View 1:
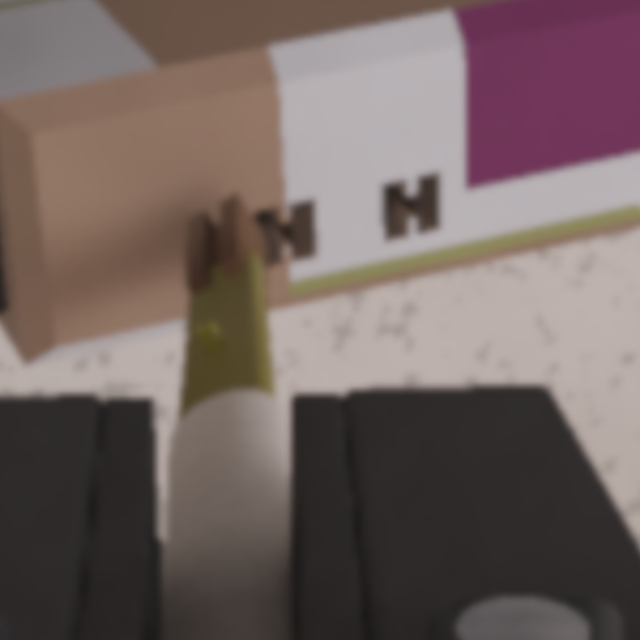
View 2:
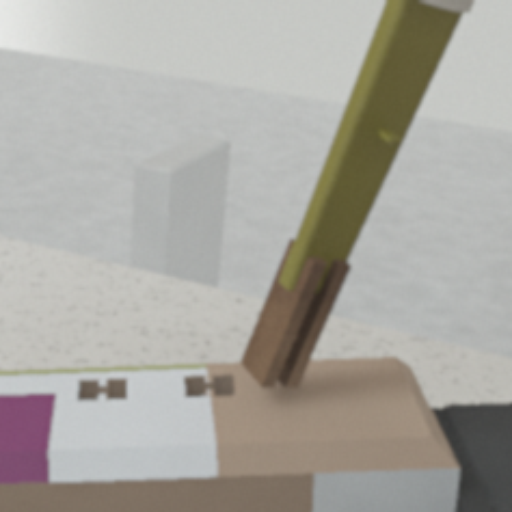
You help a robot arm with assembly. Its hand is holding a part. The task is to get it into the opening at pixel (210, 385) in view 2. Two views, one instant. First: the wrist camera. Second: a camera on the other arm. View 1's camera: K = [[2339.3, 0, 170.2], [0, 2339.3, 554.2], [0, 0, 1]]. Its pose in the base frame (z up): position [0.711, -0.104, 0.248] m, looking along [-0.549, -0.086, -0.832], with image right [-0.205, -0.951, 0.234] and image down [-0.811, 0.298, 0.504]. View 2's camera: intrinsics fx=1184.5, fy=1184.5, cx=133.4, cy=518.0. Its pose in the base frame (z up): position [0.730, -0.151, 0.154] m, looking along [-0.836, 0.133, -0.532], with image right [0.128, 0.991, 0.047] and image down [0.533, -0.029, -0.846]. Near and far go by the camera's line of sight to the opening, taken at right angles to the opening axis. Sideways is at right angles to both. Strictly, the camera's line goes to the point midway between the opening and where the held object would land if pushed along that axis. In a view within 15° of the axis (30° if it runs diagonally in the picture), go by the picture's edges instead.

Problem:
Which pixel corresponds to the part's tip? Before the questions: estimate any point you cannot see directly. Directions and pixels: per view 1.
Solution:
(226, 227)

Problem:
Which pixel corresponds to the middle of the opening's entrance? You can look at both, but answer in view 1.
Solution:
(286, 234)

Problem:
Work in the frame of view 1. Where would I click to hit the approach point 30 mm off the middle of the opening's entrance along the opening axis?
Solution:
(478, 442)

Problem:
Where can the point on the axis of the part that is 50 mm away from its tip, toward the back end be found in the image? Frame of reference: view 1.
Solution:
(226, 624)

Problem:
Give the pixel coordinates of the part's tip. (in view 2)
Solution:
(268, 375)

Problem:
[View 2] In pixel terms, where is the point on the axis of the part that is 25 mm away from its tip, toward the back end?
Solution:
(396, 74)

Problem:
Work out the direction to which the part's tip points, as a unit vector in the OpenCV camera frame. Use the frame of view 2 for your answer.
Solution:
[-0.29, 0.78, 0.56]

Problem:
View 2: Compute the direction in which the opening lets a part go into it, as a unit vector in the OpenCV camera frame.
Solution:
[0.04, 0.85, 0.52]

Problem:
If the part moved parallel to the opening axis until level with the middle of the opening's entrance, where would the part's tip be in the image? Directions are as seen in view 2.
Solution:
(268, 394)

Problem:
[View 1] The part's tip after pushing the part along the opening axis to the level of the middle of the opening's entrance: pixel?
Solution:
(217, 217)

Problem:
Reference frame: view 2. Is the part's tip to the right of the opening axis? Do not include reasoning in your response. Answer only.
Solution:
yes

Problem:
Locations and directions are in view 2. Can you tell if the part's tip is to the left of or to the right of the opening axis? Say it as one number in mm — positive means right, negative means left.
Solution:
4.8

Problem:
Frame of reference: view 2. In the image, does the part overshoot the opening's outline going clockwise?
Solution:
No.

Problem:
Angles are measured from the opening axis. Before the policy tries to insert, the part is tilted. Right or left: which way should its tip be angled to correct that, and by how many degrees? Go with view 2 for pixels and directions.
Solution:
Right, 20 degrees

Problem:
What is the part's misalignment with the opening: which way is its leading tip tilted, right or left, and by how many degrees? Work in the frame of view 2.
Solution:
Left, 20 degrees

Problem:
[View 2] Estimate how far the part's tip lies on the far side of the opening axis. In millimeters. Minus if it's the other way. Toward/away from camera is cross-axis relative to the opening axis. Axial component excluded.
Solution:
-1.9

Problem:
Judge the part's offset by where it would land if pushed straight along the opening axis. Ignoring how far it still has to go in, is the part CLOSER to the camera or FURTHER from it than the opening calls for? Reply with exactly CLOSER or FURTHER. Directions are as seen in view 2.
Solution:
CLOSER

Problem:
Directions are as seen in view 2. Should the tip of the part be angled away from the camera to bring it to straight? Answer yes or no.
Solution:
no

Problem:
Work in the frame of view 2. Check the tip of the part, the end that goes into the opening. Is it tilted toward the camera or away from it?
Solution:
Away from it

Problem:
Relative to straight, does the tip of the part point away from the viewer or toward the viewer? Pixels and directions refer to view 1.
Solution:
away

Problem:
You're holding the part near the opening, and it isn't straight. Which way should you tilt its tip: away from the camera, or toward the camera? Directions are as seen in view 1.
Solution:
toward
